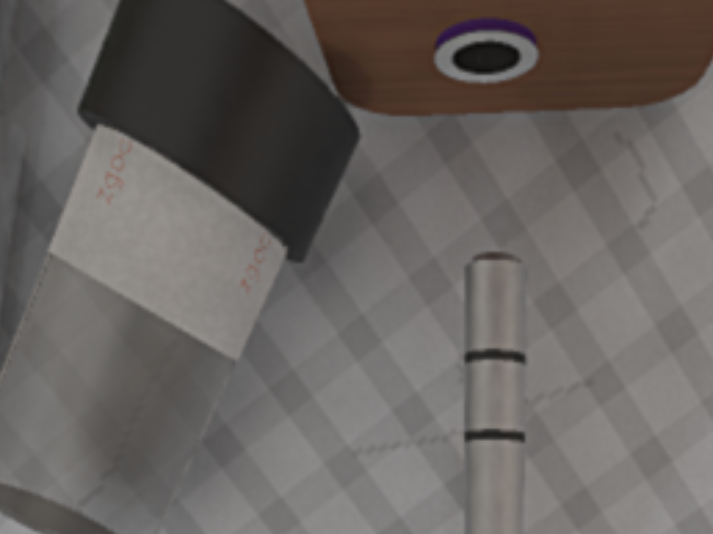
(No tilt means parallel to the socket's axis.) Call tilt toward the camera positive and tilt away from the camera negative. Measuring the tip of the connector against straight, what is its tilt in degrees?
-2.6°

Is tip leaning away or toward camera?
away

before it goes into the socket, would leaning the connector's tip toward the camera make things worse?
no

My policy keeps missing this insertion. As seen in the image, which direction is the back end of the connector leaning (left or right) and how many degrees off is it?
Left, 3.3 degrees

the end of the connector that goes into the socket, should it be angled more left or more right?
left

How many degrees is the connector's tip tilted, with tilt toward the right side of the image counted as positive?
3.3°
